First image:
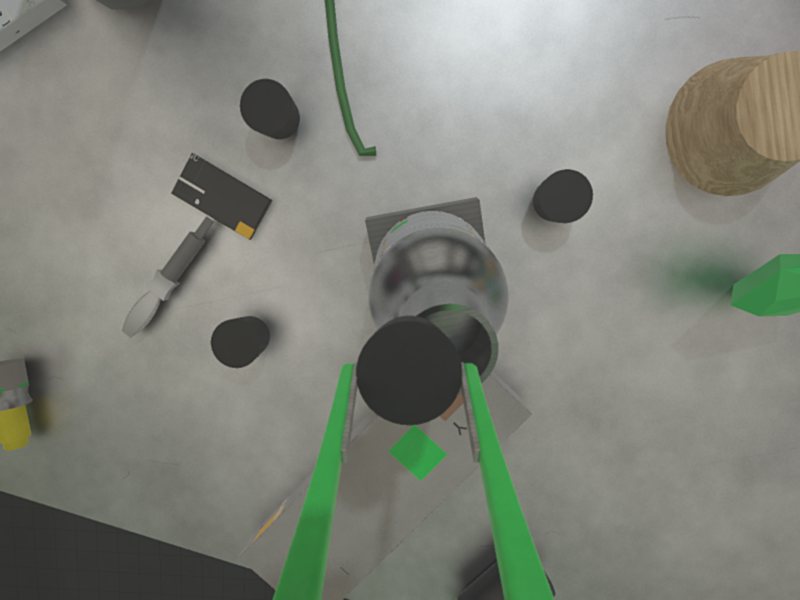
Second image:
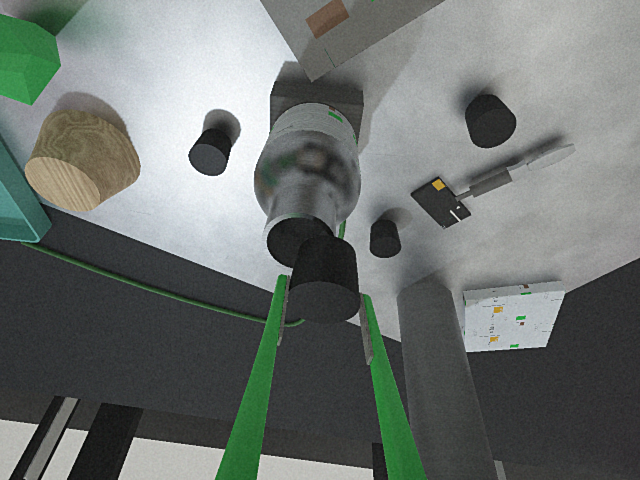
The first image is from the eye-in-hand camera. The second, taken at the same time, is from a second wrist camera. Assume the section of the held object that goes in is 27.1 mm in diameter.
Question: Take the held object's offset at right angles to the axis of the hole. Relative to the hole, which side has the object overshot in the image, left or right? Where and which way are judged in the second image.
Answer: Right
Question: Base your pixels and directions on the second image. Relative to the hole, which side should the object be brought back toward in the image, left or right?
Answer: Left
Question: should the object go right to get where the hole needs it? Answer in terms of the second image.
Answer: no
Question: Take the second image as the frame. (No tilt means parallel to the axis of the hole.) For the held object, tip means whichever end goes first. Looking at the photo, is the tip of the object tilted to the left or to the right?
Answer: To the right.
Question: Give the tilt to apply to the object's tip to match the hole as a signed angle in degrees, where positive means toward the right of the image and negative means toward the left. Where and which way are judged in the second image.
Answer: -2°
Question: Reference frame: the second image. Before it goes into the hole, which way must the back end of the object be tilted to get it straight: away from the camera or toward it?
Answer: The back end must be tilted 11° toward the camera.
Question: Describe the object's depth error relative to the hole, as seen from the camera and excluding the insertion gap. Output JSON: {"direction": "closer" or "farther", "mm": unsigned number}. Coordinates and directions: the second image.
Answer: {"direction": "farther", "mm": 2}
